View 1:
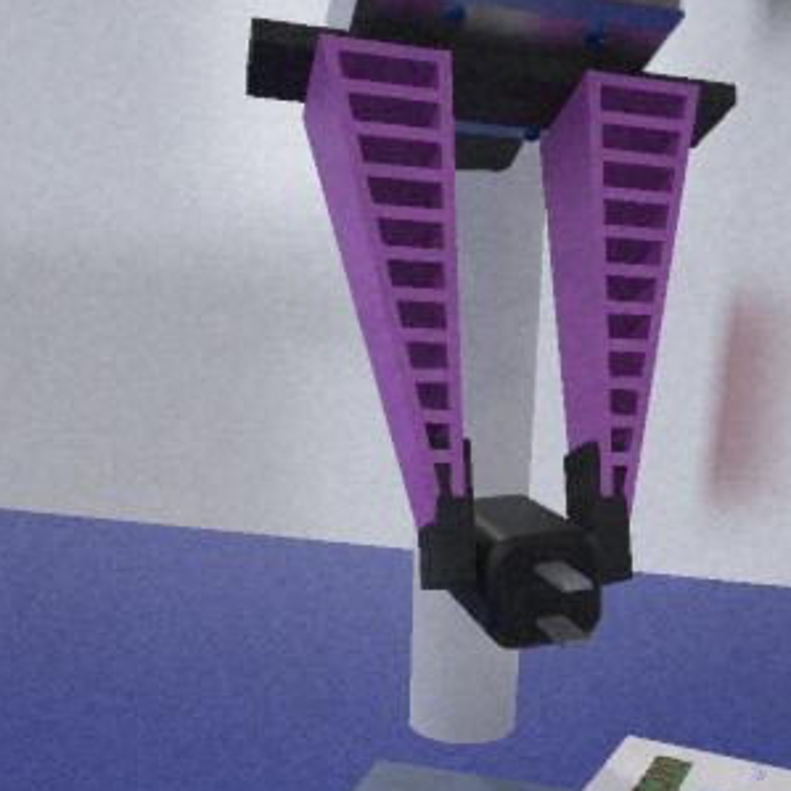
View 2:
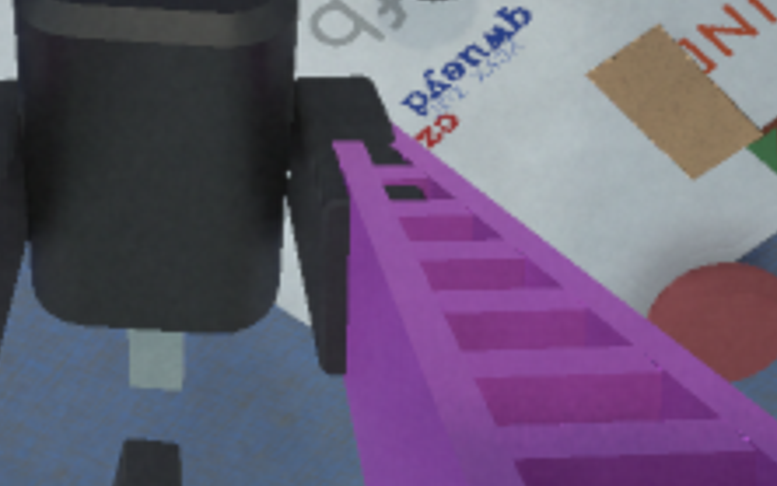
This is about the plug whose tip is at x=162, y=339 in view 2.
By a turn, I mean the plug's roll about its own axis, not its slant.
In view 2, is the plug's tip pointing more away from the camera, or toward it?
away

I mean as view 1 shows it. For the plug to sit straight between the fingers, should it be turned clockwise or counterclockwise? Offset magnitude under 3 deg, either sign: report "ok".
clockwise

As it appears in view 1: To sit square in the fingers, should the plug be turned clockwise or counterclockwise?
clockwise
